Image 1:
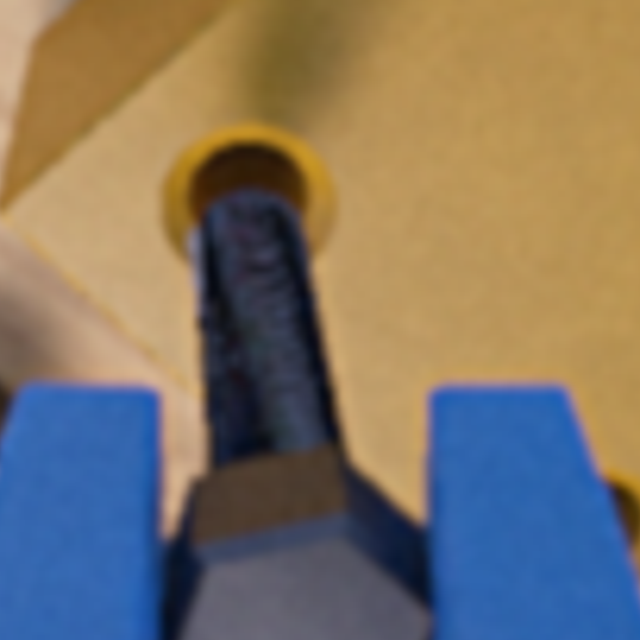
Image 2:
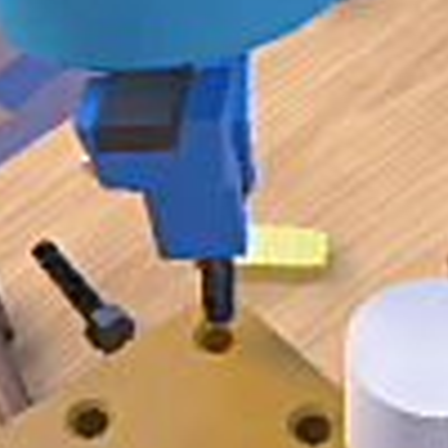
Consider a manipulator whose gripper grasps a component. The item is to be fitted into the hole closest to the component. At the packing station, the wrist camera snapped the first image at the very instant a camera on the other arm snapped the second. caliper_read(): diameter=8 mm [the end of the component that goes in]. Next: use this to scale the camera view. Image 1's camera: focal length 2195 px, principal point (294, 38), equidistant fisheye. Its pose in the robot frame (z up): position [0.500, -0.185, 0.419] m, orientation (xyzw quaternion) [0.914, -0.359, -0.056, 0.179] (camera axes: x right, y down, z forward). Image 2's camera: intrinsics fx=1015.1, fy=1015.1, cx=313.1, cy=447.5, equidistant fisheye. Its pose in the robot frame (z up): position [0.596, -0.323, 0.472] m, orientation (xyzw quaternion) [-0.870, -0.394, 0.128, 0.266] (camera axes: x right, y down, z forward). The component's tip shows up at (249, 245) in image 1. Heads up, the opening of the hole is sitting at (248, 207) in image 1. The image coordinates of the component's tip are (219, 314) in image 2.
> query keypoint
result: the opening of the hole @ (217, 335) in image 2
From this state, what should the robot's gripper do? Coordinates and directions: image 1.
Swing the component's tail end 2.5 degrees to the left and 3.5 degrees away from the viewer, pivoting on its tip. Move the component 1 mm away from the viewer. Then push it straight in.
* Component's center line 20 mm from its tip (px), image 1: (267, 383)
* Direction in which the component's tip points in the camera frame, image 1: [-0.07, -0.31, 0.95]
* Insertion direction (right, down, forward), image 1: [-0.03, -0.37, 0.93]
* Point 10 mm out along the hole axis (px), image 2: (213, 308)
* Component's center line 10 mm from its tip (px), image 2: (218, 287)
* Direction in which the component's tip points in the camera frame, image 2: [-0.05, 0.53, 0.85]
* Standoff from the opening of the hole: 8 mm
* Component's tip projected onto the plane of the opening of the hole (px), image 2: (221, 335)
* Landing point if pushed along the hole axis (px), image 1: (248, 192)

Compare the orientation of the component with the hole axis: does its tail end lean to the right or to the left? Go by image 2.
Right

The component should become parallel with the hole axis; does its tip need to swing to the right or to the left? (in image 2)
Right
